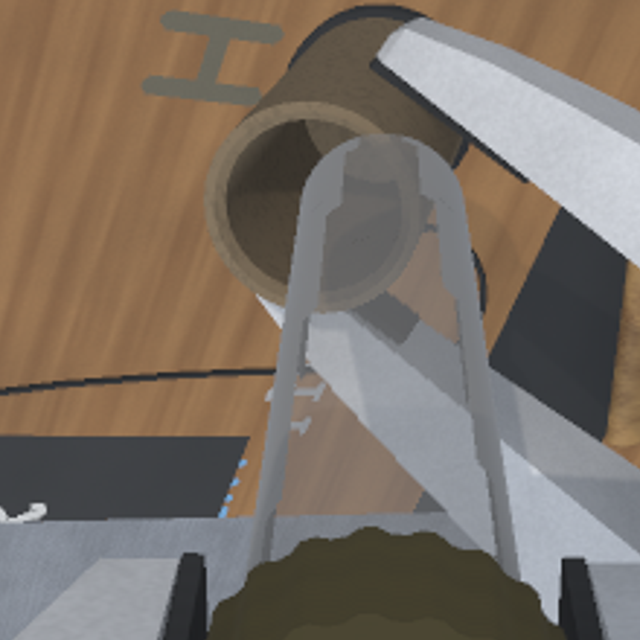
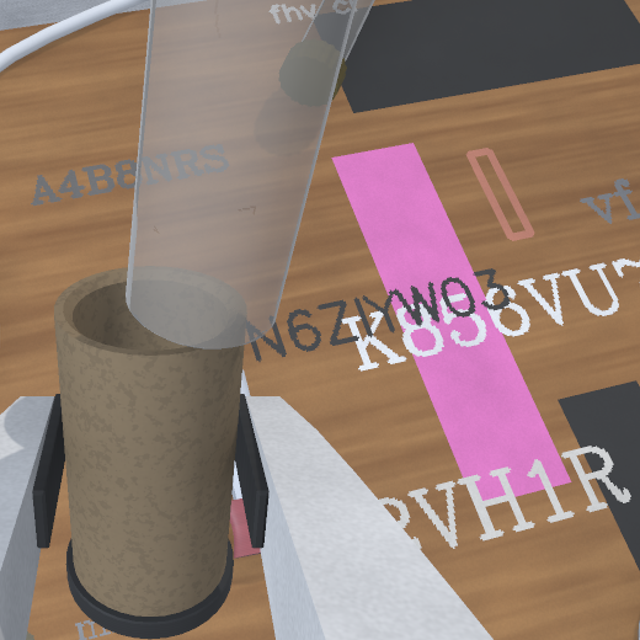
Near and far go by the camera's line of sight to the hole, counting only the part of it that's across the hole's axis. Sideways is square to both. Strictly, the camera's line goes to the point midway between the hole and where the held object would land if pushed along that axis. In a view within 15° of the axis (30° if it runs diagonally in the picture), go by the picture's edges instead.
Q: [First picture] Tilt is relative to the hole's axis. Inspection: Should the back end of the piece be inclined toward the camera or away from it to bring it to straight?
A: The back end should be inclined 4.6° away from the camera.
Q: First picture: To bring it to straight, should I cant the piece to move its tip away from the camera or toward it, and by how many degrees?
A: Tip toward the camera, 4.6°
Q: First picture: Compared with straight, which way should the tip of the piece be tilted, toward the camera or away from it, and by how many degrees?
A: Toward the camera, 4.6°
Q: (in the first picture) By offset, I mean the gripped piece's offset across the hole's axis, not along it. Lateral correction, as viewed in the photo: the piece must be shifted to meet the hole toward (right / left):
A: Left
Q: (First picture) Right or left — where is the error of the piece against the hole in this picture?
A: Right
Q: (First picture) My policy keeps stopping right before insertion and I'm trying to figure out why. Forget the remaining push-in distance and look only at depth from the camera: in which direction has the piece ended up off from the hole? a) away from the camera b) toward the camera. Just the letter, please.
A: b
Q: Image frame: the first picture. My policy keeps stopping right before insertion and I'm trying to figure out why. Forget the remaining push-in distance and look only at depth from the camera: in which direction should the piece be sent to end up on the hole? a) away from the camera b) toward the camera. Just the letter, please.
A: a
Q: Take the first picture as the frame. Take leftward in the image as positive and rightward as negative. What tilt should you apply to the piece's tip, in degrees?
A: -8.1°
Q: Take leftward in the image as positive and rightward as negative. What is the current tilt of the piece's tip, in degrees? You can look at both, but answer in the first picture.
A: 8.1°
